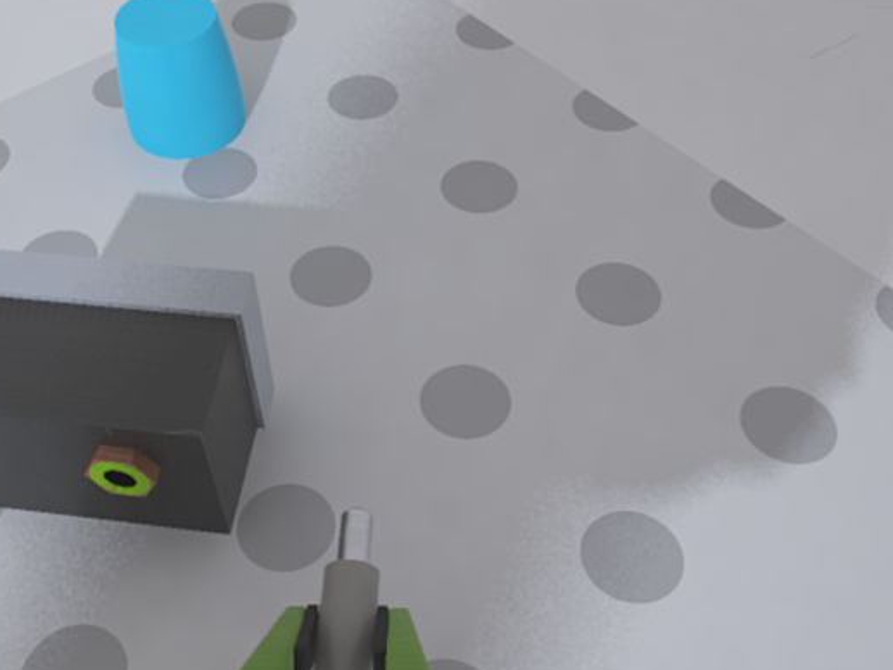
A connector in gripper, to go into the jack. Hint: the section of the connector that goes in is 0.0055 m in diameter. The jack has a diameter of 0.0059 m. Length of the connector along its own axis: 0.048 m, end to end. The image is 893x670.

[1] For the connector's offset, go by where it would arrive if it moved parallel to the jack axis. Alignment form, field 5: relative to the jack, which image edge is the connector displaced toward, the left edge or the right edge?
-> Right edge

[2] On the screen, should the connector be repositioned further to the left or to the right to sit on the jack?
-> It should be repositioned further to the left.

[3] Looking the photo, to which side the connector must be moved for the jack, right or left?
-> Left

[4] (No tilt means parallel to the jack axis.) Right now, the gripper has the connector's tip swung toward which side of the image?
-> Left

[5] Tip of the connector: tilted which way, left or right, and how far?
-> 3° to the left

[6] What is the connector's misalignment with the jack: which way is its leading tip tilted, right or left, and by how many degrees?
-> Left, 3 degrees

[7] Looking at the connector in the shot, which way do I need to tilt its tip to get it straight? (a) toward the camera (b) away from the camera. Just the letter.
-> a
